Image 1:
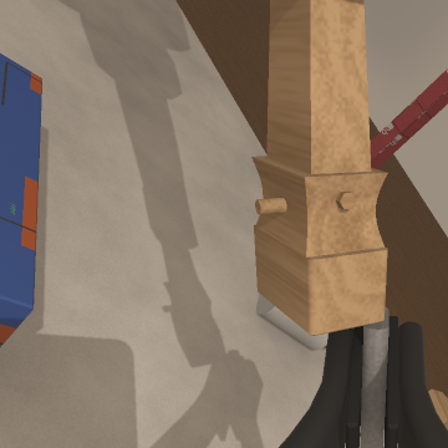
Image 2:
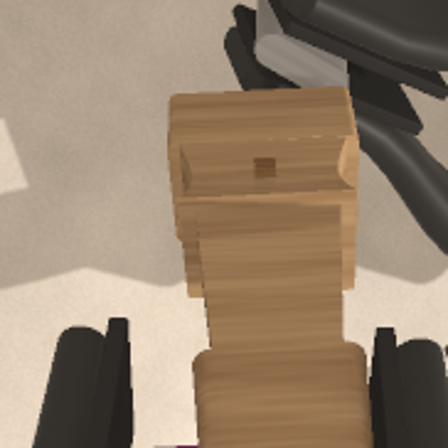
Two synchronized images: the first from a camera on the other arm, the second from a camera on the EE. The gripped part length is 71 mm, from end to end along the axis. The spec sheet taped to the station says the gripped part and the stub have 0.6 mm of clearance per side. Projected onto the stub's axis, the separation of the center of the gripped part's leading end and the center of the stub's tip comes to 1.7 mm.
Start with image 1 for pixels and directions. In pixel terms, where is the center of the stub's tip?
(376, 316)
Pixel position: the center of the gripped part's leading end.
(318, 305)
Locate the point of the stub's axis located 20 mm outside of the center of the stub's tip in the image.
(380, 209)
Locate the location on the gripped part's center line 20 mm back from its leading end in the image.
(317, 197)
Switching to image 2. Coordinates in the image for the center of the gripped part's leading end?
(261, 138)
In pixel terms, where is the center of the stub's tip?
(302, 68)
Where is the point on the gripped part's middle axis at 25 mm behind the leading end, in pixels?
(269, 243)
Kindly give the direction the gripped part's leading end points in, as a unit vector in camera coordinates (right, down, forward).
[-0.06, -0.68, 0.73]
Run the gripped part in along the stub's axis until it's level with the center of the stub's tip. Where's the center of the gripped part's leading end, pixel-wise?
(261, 132)
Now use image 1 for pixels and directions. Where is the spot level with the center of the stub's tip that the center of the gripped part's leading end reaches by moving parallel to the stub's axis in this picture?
(318, 314)
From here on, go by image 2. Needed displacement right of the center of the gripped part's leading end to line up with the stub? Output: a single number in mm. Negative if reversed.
6
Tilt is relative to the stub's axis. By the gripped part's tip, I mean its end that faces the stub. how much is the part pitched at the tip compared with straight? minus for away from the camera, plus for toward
+2°
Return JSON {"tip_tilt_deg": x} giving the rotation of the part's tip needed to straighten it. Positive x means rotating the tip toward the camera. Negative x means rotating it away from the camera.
{"tip_tilt_deg": -2}
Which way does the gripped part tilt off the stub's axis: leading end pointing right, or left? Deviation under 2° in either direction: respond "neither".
Left
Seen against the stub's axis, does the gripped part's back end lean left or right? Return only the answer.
Right
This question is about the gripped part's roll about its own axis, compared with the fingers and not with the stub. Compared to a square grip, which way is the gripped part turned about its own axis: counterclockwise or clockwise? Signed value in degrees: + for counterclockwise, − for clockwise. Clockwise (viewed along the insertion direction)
4
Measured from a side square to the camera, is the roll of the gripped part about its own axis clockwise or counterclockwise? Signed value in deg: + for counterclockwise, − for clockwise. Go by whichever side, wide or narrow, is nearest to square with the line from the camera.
-1
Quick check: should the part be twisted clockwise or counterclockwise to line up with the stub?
clockwise
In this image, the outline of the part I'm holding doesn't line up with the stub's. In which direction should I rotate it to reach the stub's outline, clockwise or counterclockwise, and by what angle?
Clockwise, 33°.
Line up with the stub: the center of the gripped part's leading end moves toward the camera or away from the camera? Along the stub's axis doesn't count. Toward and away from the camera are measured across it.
Toward
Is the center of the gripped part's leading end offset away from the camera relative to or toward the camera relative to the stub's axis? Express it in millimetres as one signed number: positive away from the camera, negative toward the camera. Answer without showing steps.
10
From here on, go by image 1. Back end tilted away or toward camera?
toward
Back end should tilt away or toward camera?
away
